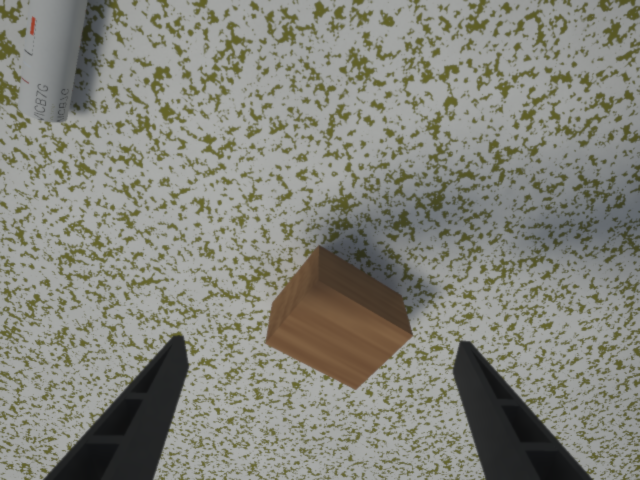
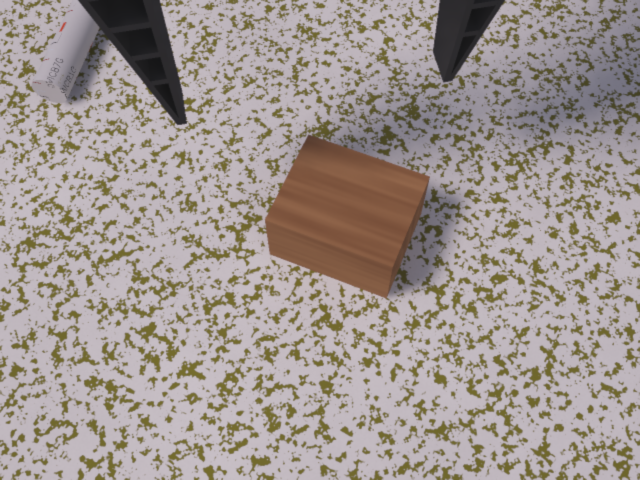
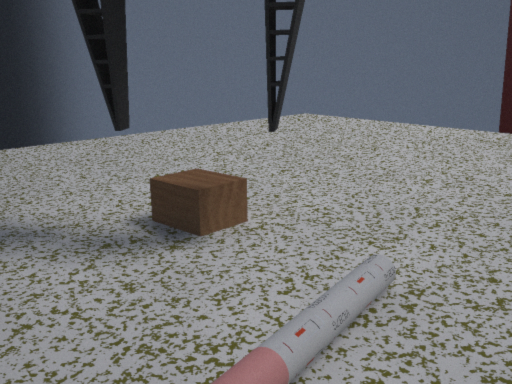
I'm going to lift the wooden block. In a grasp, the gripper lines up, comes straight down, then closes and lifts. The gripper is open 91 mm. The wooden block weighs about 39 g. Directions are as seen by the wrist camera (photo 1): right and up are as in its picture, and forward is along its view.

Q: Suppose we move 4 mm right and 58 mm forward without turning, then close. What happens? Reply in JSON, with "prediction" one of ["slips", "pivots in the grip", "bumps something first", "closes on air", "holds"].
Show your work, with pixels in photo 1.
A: Open fingertips: (233, 319) and (424, 323)
Their height above the table: 16 mm
Way in: clear.
The fingers overlap it by 14 mm from their tips.
Width at the pads: 65 mm
Once gripped, the pads press on it head-on.
Weight: about 39 g
Center of mass: (337, 318), 1 mm horizontally from the middle of where it's gripped
The pads can hold that.
Answer: {"prediction": "holds"}

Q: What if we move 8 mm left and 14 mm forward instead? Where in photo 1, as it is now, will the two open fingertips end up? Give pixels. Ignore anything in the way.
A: (177, 341) and (421, 345)

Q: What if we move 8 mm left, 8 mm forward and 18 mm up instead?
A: (172, 295) and (427, 300)

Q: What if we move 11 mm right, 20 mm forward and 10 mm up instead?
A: (232, 312) and (467, 316)

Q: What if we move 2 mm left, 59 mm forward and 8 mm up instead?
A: (222, 301) and (412, 305)

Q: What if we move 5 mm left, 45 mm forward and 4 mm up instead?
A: (207, 315) and (410, 319)

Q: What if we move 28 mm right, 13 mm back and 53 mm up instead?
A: (266, 190) and (562, 196)

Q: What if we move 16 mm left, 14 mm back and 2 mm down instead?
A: (118, 369) and (418, 374)

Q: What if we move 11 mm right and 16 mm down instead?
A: (218, 398) and (487, 402)
